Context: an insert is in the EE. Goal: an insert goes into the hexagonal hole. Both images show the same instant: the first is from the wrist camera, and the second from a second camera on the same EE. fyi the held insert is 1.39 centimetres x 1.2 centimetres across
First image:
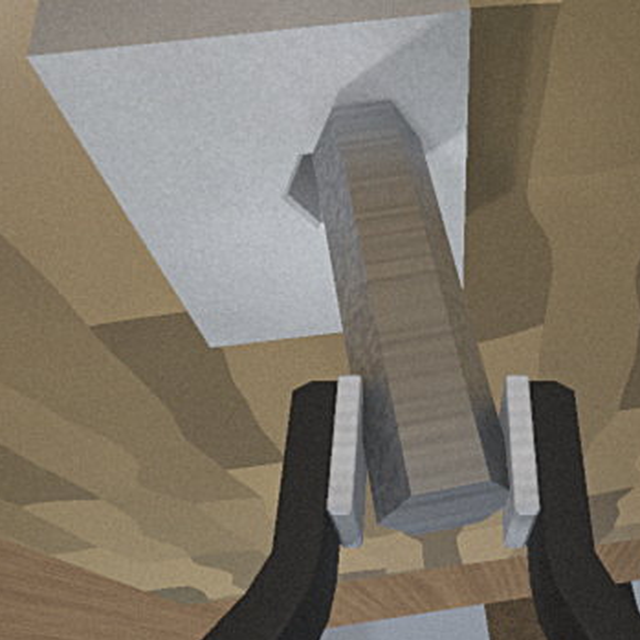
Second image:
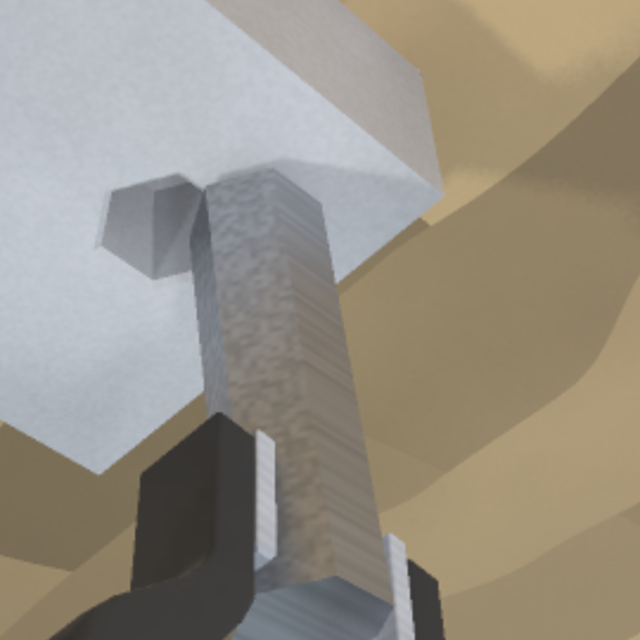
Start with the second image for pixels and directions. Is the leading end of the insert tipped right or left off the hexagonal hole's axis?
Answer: Left
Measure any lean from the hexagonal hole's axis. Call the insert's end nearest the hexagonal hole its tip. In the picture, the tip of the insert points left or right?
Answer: left
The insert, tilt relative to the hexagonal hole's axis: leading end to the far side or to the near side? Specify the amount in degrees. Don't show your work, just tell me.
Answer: Near side, 3 deg
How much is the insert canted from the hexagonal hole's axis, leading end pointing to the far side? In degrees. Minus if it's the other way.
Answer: -3
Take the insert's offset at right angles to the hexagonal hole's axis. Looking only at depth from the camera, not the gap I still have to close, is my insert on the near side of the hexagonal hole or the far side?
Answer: It's on the near side.
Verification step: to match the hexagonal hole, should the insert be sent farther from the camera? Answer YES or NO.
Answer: YES
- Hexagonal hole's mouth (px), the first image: (337, 191)
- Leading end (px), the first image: (366, 146)
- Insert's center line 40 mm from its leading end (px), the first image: (430, 425)
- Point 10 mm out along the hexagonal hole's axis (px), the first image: (342, 247)
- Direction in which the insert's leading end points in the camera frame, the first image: [-0.20, -0.89, 0.41]
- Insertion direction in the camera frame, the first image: [-0.12, -0.90, 0.41]
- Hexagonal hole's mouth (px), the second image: (165, 233)
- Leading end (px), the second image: (254, 220)
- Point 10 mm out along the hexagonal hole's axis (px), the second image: (165, 297)
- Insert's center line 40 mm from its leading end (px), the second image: (299, 536)
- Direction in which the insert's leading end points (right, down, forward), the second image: [-0.12, -0.78, 0.61]
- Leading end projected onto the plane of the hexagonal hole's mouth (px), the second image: (254, 211)
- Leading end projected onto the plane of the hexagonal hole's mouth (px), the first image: (365, 137)
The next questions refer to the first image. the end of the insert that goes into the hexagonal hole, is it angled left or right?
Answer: left
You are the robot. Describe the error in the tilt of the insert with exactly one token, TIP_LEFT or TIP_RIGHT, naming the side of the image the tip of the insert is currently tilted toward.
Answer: TIP_LEFT
